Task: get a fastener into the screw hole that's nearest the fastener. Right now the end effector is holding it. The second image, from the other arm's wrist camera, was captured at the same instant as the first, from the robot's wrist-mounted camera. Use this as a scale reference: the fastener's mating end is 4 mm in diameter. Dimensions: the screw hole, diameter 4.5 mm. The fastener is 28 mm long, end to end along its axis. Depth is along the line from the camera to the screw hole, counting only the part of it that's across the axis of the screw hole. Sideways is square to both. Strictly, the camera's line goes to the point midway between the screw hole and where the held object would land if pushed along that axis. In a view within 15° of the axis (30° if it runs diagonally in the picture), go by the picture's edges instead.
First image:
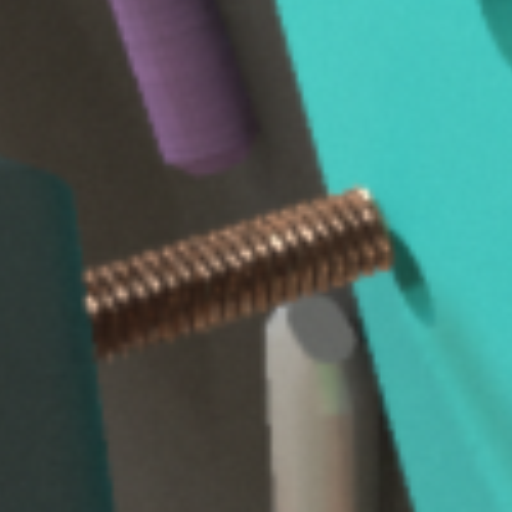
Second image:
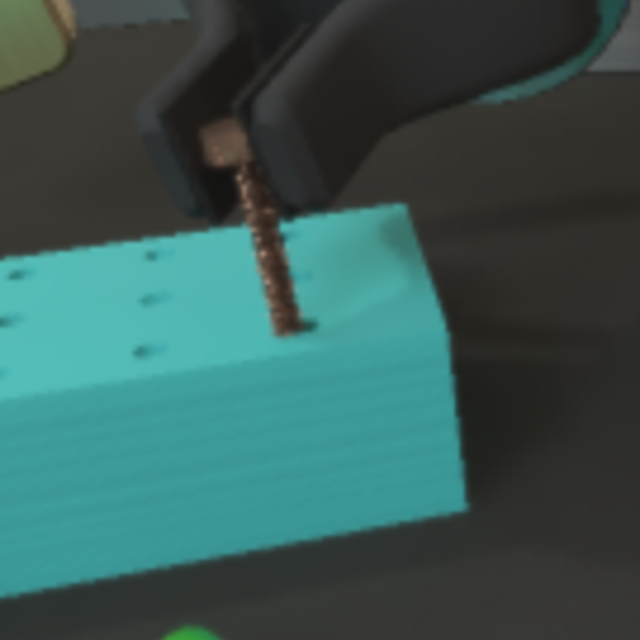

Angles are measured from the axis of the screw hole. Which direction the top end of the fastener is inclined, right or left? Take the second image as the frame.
It is inclined to the left.
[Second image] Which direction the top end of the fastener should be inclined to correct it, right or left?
It should be inclined to the right.
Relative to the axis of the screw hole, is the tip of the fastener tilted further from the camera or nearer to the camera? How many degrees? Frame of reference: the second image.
nearer, 3°
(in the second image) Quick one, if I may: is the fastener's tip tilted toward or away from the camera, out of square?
Toward
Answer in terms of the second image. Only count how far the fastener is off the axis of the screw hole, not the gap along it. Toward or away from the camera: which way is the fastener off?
Toward the camera
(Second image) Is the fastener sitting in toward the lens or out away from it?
in
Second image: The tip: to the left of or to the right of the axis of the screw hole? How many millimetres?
left, 1.7 mm
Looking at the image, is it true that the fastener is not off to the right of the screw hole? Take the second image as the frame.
Yes
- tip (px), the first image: (374, 227)
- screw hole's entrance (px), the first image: (409, 277)
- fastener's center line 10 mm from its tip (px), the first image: (183, 288)
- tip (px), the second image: (289, 332)
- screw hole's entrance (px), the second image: (302, 326)
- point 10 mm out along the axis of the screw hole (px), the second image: (292, 252)
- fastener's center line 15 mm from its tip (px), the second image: (262, 220)
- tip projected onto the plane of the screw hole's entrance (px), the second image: (289, 334)
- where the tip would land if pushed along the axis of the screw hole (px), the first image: (379, 225)
